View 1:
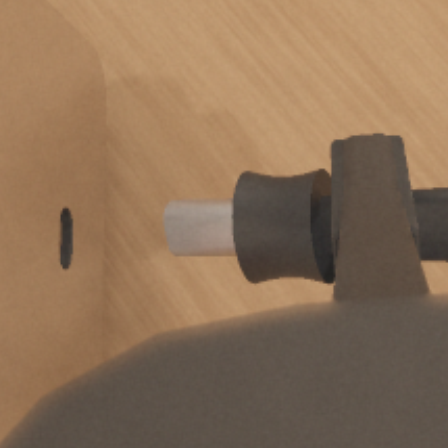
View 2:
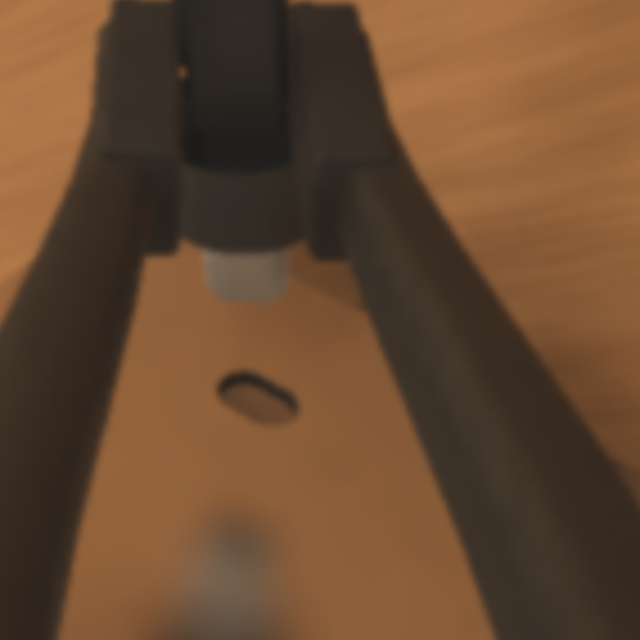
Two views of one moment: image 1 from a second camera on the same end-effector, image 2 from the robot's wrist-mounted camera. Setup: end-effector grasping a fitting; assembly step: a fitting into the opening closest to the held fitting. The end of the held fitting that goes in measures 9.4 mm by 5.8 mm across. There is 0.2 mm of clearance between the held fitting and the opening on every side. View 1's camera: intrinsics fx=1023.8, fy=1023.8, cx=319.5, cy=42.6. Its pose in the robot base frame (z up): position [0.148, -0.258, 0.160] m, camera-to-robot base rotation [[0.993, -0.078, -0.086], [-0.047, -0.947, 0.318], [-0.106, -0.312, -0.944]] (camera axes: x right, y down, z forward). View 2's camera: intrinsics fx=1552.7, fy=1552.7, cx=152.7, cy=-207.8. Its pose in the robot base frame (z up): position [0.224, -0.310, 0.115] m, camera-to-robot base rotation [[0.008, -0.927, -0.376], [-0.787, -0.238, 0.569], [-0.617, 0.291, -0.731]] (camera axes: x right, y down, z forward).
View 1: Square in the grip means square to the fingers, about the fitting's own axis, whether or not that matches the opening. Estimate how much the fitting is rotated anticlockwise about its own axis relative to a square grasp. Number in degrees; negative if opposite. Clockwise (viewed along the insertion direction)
-4
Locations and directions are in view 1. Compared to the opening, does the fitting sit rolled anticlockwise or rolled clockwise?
anticlockwise
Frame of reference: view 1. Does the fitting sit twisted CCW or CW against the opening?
It sits twisted 32° CCW.
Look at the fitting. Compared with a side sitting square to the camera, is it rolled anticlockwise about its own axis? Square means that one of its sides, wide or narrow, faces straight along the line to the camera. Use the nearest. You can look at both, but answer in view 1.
yes
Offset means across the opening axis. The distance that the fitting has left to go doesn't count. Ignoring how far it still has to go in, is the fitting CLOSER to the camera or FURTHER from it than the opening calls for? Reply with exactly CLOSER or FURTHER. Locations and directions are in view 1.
CLOSER
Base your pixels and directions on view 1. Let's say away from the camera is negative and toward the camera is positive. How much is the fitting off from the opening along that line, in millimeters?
+3 mm
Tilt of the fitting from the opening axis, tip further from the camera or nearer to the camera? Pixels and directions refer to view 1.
further
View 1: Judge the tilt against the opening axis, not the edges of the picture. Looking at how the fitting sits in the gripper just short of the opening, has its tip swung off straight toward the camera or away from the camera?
Its tip has swung 14° away from the camera.
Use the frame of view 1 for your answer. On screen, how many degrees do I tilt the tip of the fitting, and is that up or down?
3°, down
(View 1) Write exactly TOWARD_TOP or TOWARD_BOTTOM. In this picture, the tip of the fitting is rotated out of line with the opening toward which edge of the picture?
TOWARD_TOP
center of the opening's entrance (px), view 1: [66, 238]
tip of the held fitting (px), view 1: [173, 228]
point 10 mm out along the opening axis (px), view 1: [125, 234]
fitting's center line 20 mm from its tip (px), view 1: [289, 226]
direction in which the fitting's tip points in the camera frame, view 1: [-0.94, 0.07, 0.33]
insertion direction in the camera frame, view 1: [-0.99, 0.08, 0.09]
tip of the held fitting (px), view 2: [247, 281]
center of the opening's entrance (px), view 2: [257, 398]
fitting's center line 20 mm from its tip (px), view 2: [240, 161]
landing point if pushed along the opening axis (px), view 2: [242, 412]
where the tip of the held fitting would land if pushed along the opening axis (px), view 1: [59, 235]
